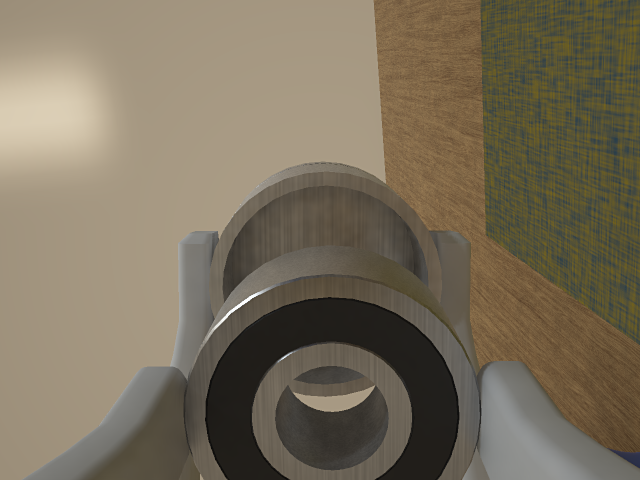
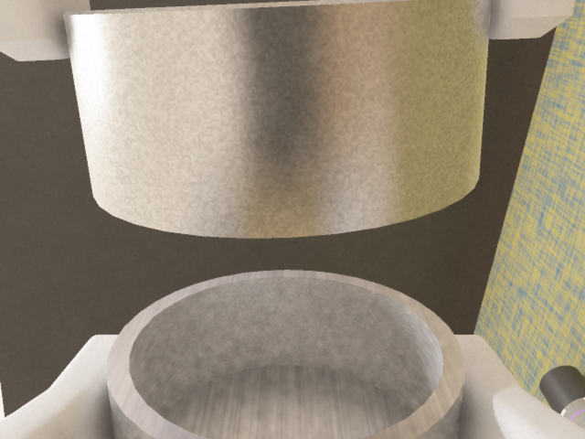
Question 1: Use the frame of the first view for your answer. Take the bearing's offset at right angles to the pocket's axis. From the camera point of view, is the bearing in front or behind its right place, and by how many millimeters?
Behind, 6 mm
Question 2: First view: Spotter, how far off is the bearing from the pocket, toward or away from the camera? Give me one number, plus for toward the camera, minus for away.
-6 mm
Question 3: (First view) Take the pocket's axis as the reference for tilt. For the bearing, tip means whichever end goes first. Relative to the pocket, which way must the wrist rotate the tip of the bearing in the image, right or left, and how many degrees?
Left, 2 degrees
